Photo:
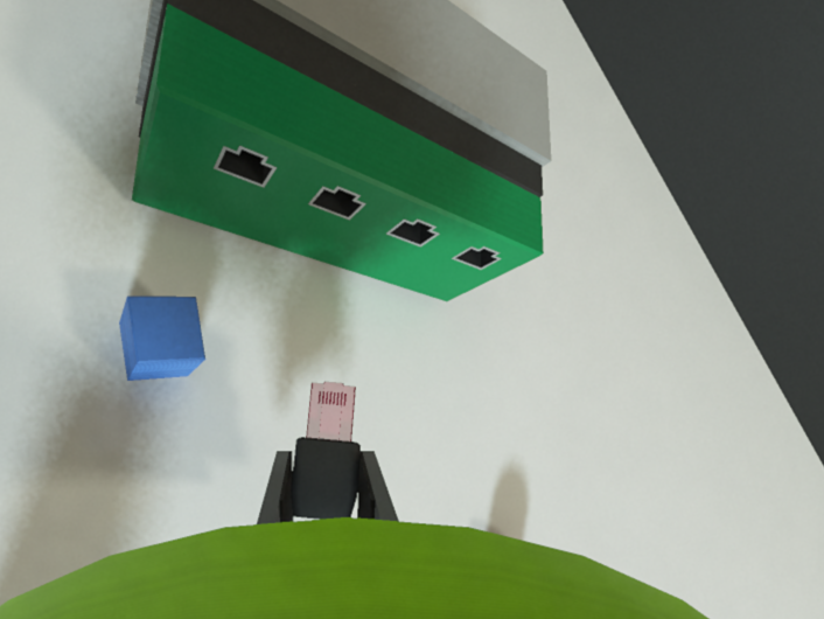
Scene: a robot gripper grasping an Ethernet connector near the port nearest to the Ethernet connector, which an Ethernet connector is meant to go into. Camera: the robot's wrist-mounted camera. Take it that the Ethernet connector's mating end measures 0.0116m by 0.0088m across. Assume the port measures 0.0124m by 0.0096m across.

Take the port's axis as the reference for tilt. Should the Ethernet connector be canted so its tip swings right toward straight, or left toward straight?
Left
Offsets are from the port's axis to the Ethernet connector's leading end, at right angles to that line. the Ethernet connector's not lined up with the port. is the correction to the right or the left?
to the left
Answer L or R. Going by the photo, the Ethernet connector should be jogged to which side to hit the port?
L
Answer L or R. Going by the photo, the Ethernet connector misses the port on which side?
R
